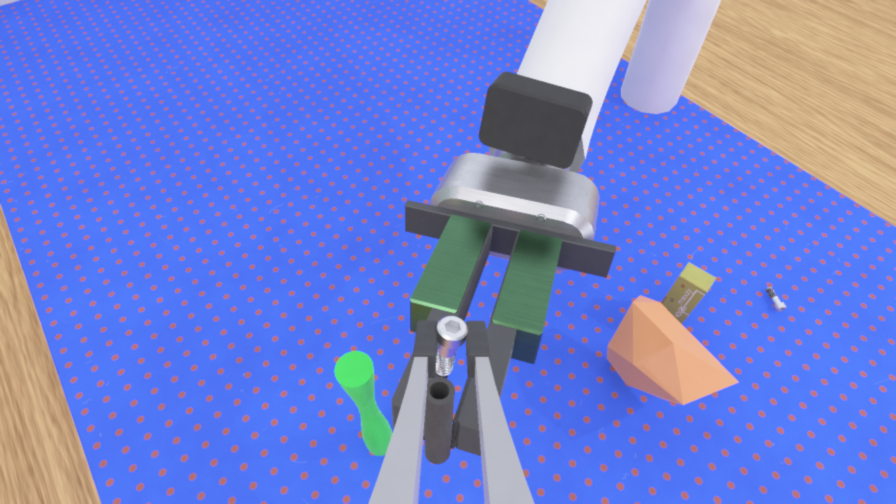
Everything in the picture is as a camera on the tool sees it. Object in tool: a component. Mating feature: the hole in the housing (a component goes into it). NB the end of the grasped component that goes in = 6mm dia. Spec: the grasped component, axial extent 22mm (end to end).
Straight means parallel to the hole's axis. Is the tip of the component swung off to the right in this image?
No.
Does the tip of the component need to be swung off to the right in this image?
Yes.
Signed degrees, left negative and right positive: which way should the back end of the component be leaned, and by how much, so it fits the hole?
-6°
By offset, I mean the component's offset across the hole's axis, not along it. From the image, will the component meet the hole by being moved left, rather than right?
Yes
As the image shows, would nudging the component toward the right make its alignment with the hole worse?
Yes
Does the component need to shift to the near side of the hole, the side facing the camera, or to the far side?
near
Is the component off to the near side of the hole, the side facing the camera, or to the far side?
far
